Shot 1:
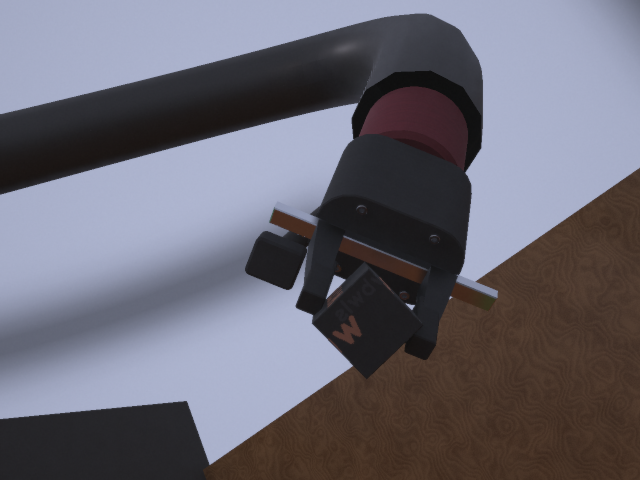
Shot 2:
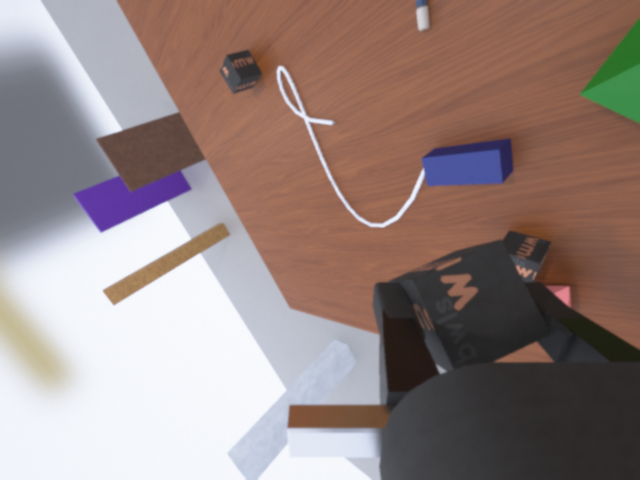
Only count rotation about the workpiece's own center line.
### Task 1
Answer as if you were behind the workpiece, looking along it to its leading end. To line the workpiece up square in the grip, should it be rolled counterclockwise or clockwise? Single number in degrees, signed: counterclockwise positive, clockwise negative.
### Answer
-23.7
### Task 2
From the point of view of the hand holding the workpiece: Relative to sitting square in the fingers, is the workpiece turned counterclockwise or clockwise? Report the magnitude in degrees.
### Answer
Counterclockwise, 23.7°
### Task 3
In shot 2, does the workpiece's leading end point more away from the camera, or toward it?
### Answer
Away
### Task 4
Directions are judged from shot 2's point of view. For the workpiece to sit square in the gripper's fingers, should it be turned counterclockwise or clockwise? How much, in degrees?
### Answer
Clockwise, 23.7°
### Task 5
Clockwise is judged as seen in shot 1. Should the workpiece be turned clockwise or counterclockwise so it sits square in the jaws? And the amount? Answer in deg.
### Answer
Counterclockwise, 23.7°
